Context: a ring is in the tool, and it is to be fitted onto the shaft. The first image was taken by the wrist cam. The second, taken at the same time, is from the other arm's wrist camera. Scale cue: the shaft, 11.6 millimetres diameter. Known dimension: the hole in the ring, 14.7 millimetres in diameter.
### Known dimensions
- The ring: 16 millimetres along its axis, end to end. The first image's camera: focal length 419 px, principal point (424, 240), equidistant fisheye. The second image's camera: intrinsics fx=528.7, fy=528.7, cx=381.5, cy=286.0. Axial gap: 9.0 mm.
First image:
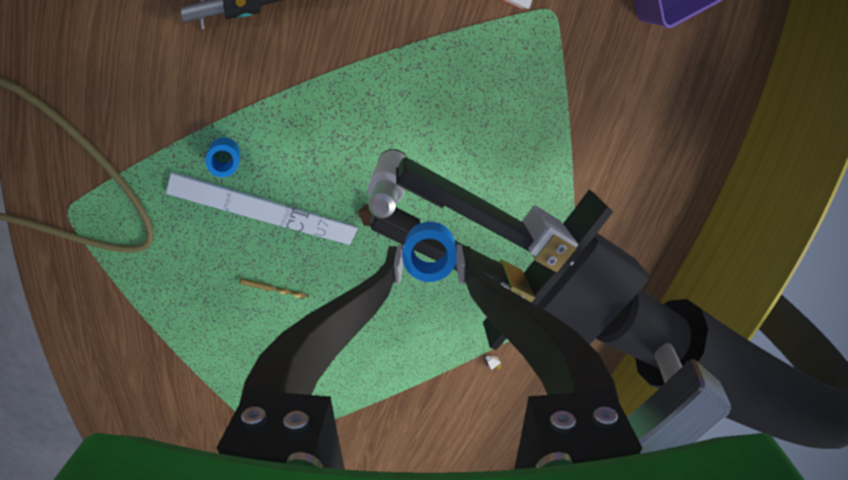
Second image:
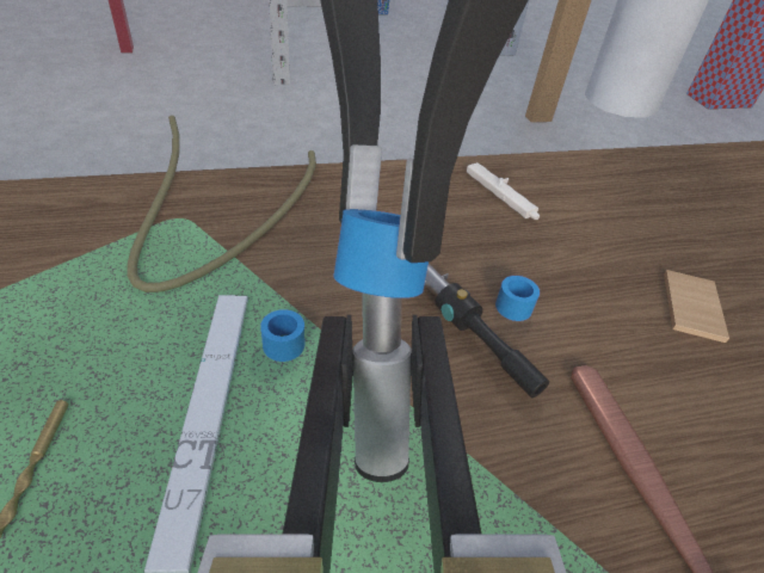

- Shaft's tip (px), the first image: (381, 207)
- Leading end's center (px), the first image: (430, 245)
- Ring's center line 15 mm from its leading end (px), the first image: (429, 255)
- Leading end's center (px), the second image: (378, 283)
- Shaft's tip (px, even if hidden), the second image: (382, 279)
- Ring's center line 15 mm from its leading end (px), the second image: (389, 221)
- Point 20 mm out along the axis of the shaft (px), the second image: (382, 211)
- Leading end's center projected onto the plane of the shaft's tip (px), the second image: (378, 317)
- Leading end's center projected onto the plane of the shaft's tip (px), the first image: (430, 236)
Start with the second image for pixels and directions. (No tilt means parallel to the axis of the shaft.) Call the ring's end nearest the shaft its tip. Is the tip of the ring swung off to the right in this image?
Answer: No.
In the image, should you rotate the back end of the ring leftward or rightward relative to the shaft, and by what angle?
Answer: Leftward, 10°
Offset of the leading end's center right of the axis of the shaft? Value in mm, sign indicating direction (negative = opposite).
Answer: -1.0
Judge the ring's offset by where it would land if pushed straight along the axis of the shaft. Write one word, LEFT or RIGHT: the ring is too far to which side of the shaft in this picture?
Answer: LEFT
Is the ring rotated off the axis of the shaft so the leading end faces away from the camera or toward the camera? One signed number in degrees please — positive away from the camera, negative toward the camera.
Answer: -7
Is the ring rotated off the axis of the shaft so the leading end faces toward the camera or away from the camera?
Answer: Toward
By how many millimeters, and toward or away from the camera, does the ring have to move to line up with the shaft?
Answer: 25.5 mm away from the camera.
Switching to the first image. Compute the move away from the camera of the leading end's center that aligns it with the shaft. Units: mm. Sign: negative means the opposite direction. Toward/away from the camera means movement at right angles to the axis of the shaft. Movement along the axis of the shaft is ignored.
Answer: -11.1
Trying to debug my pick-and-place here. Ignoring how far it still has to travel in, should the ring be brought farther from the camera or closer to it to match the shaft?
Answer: Closer
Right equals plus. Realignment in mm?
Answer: -23.0 mm
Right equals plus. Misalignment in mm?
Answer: 23.0 mm
